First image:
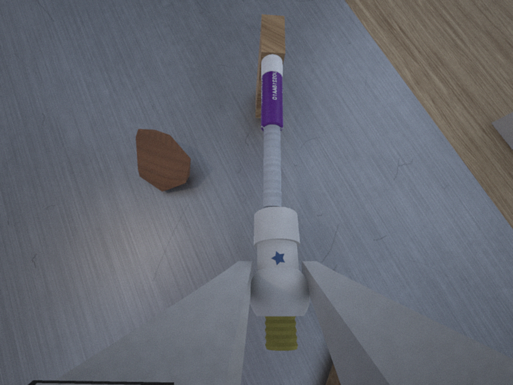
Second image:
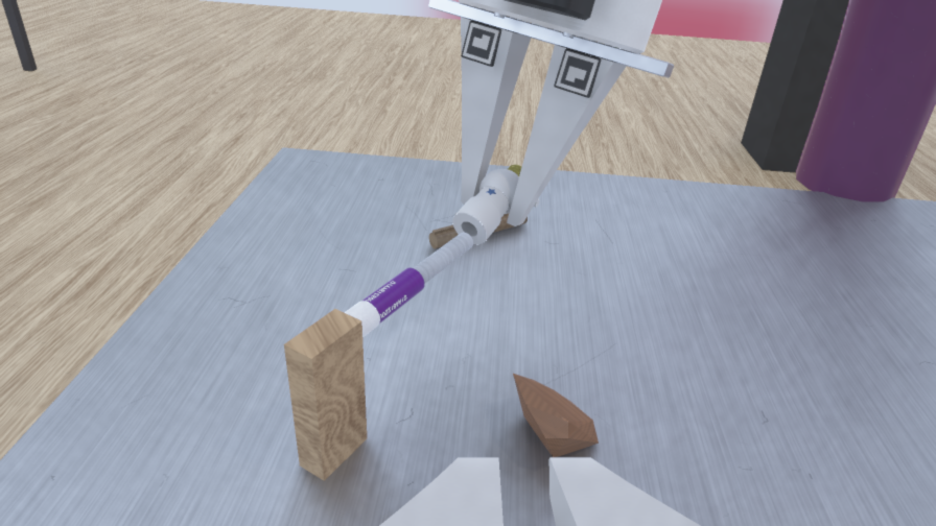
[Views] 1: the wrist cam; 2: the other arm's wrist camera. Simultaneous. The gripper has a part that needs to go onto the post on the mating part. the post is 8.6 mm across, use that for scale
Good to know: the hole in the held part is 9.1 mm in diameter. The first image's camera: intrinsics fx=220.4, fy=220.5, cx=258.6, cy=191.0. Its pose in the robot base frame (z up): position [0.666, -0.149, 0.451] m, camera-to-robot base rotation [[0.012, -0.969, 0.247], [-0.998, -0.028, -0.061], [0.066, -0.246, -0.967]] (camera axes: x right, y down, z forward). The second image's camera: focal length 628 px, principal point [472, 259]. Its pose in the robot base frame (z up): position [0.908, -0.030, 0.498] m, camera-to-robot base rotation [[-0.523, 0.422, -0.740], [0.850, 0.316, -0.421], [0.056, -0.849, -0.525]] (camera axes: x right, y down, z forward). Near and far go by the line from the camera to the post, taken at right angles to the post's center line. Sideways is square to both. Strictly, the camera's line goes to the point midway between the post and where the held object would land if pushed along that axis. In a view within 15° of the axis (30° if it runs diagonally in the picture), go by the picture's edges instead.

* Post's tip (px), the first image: [272, 207]
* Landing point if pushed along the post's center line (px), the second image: [464, 232]

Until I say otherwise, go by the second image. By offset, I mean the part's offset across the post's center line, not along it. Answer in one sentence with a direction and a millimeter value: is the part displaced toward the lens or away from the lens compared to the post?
It is displaced 2.4 mm toward the lens.

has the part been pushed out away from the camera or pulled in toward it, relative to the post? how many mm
pulled in toward the camera, 2.4 mm
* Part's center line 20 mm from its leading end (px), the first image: [277, 261]
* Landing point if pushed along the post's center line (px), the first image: [275, 205]
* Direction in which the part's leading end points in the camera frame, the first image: [-0.01, -0.87, 0.49]

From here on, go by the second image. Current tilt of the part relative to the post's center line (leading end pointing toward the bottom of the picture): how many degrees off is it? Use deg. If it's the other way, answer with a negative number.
+10
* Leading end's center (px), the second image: [469, 229]
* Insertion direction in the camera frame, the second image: [-0.52, 0.42, -0.74]

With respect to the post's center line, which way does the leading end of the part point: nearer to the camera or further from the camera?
Further
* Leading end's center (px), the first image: [275, 215]
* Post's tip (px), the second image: [465, 240]
